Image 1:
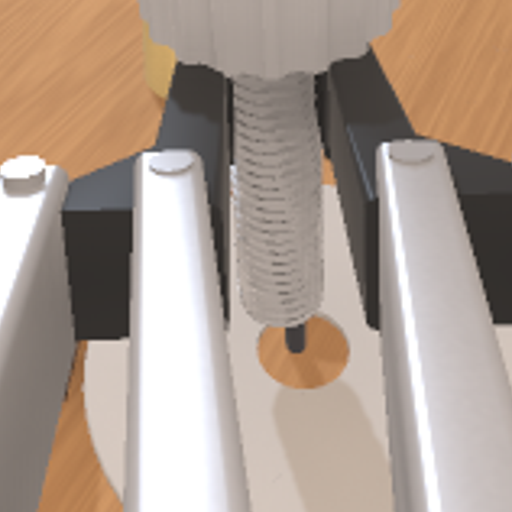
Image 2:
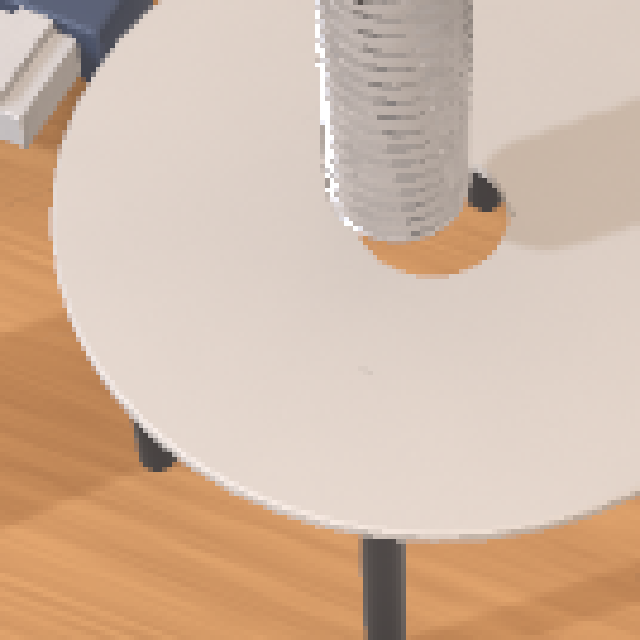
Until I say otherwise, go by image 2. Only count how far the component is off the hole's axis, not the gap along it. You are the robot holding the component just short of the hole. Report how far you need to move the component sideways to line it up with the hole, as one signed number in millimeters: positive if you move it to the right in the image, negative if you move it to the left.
+4 mm

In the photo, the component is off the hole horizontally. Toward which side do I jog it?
The right side

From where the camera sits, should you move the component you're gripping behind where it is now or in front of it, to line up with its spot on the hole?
Behind

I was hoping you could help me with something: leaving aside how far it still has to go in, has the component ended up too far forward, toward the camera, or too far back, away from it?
forward

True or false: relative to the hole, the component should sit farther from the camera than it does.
True
